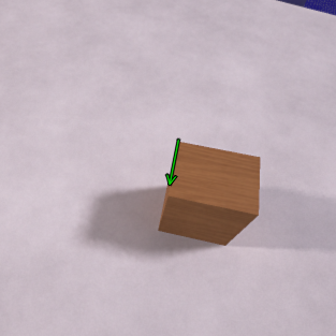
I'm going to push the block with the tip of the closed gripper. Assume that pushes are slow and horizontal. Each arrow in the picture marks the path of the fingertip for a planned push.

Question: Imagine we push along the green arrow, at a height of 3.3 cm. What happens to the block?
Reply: It slides, and turns counterclockwise by about 30° (seen from above).

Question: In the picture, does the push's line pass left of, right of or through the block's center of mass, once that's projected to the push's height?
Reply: Left of it

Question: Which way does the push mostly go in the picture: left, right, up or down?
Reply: down
